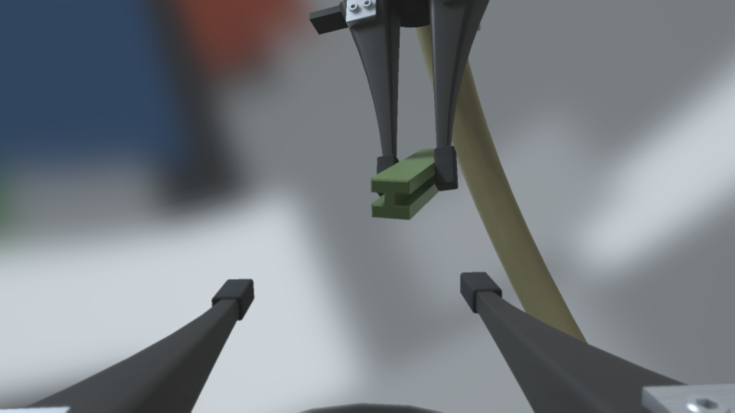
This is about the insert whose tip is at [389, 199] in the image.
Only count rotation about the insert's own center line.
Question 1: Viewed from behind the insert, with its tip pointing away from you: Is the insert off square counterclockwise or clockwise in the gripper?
Counterclockwise
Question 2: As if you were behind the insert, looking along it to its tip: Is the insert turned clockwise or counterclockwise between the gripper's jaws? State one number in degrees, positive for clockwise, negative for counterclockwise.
-9
